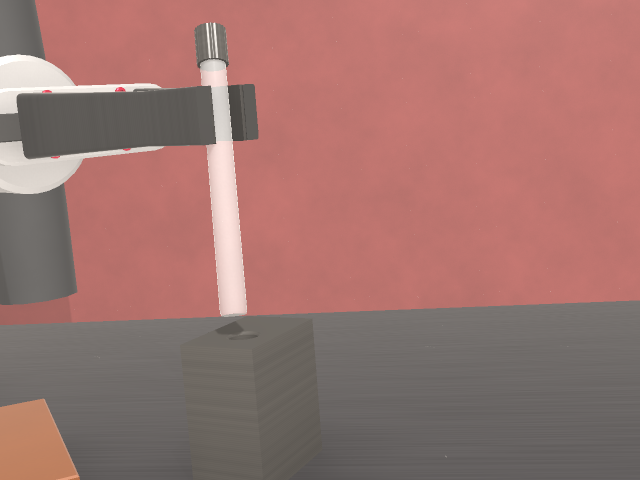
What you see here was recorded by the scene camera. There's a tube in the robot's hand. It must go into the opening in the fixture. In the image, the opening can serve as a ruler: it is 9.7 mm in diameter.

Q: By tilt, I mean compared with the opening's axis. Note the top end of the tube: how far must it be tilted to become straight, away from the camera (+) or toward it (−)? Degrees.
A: -18°
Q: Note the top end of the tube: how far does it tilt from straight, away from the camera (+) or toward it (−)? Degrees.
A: 18°
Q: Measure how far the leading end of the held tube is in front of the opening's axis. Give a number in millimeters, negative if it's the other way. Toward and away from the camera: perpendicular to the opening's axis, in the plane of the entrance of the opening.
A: -1.7
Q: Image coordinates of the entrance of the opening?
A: [243, 335]
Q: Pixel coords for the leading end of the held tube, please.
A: [233, 315]
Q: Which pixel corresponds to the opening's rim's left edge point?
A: [228, 337]
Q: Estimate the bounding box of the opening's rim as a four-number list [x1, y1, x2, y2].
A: [228, 331, 258, 339]
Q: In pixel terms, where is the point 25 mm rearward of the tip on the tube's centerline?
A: [227, 240]
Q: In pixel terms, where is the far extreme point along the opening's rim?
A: [242, 332]
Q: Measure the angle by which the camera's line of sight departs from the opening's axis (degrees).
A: 76°
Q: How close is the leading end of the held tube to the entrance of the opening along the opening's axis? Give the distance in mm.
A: 6.7 mm
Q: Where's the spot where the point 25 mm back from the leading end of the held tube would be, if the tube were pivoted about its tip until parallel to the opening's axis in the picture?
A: [227, 239]
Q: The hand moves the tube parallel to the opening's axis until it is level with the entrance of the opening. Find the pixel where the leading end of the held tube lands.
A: [235, 335]
